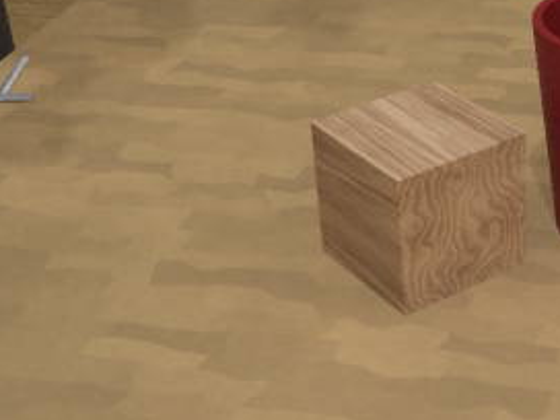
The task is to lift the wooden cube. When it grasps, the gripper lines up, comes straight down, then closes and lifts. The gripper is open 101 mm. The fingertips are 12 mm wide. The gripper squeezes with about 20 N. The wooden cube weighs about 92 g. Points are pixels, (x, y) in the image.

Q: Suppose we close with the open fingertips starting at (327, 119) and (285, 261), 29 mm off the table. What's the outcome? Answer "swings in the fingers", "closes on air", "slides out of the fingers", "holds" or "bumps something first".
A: slides out of the fingers
